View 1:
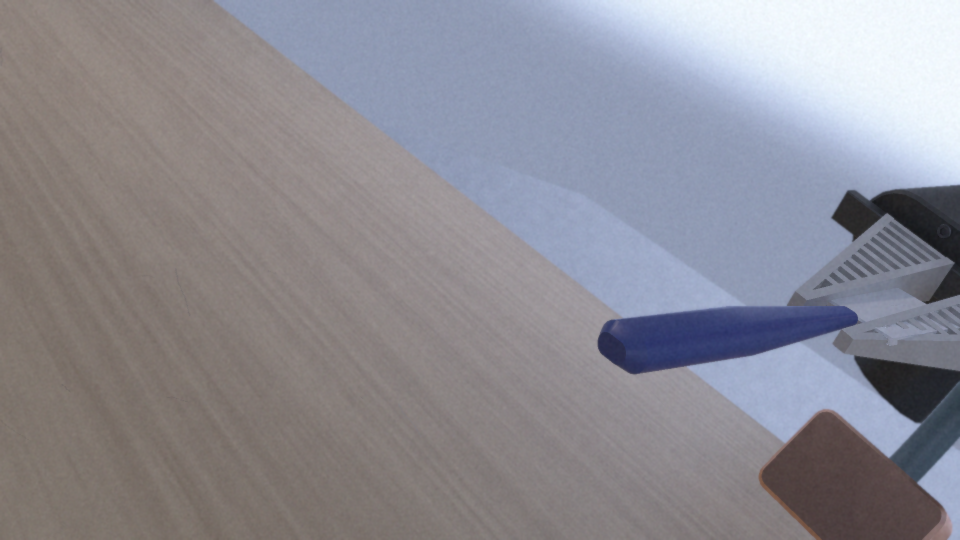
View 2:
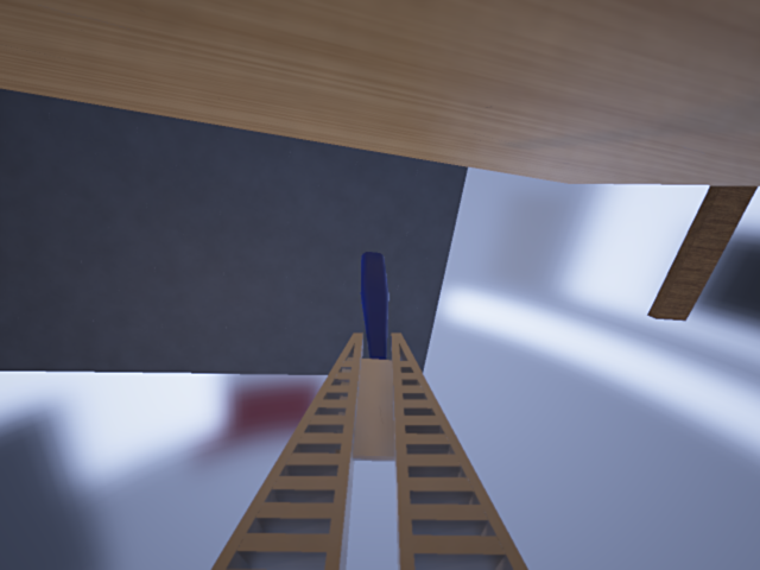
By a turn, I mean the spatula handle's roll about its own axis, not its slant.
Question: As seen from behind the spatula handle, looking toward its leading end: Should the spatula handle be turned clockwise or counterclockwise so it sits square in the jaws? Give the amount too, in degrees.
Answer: Counterclockwise, 9°
